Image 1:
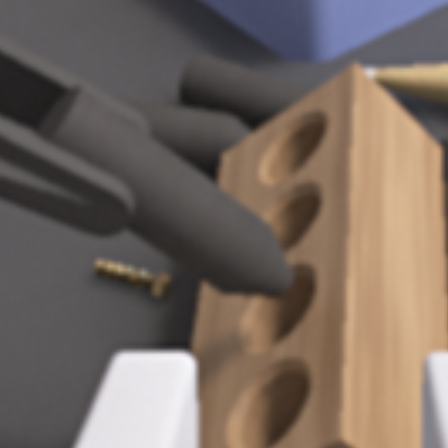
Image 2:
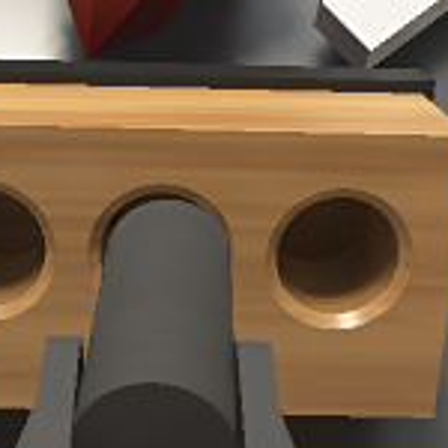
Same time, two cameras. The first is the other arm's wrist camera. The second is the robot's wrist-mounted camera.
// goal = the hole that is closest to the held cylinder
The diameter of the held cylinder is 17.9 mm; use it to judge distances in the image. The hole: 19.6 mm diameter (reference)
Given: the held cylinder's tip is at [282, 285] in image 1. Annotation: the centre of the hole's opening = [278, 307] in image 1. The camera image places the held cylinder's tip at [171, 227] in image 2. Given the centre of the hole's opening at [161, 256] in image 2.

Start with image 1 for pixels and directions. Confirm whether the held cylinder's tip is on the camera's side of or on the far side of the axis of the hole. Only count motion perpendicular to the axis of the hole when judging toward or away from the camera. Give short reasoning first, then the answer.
Image 1: leading end at [282, 285], hole at [278, 307]
Image 2: leading end at [171, 227], hole at [161, 256]
Let g be the gap along the axis, d the offset away from image 1's camera, and s the offset downward in image 1
s ≈ -4.3 mm
In image 1 it looks 2.1 mm out along the axis: 0.87 g + 0.49 d = 2.1
In image 2 it looks 1.6 mm across the axis (right is positive): -0.84 d + 0.55 s = 1.6
Solving: g = 5.1 mm, d = -4.7 mm
Final answer: Camera's side
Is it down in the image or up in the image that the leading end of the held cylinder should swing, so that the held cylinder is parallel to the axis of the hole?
Down
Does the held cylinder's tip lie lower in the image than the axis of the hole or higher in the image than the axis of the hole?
Higher
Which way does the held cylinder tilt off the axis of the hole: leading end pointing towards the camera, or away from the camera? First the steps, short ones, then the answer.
Leading end at [282, 285]
50 mm back along its center line: [92, 150]
If it were straight, that would be at [110, 139]
The difference has a component of 9.0 px away from the camera
At about 1.69 px/mm, that's 9.0 / 1.69 = 5.3 mm
Its rear end leans asin(5.3 / 50) = 6° that way, so its leading end points towards the camera
Final answer: Towards
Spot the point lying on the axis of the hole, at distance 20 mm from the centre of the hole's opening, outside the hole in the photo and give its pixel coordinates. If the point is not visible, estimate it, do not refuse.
[214, 254]
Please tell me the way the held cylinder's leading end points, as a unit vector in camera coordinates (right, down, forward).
[0.74, 0.55, 0.39]
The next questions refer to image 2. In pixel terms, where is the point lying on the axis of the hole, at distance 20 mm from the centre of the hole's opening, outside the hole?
[161, 300]
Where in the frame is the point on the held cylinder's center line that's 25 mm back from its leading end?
[165, 304]
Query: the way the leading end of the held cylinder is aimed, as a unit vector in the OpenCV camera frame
[0.05, -0.50, 0.86]
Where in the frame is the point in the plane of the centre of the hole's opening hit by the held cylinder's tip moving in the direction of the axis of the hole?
[170, 218]
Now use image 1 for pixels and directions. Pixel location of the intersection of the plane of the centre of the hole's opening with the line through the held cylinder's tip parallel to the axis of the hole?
[298, 298]
